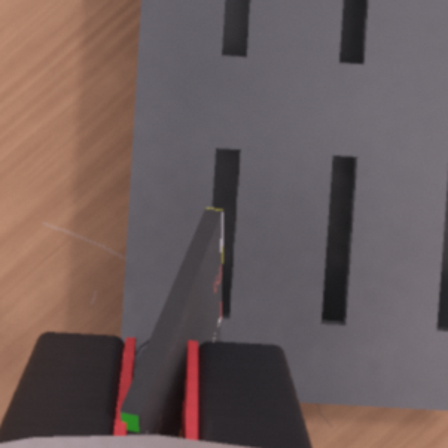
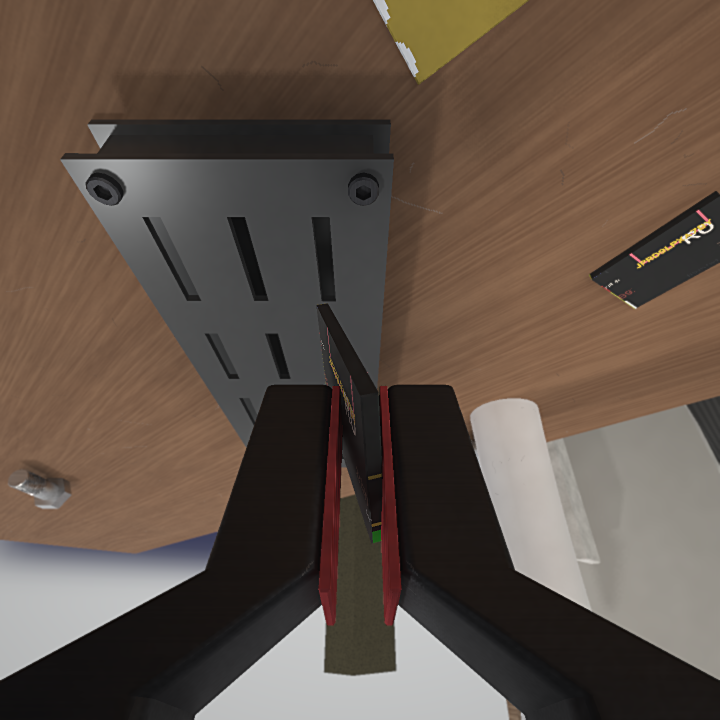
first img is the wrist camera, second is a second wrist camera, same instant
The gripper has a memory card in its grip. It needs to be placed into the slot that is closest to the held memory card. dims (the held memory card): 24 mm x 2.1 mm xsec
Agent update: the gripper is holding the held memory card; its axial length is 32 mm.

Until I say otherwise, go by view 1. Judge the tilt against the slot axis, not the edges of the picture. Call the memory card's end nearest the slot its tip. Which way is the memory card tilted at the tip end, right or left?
Right
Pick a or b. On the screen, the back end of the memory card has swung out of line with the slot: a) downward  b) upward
a
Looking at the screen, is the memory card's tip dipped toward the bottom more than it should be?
No
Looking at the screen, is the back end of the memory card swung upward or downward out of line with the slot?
downward
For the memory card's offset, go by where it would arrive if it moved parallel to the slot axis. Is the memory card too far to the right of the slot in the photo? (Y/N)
N
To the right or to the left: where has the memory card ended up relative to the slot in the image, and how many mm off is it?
To the left, 2.2 mm
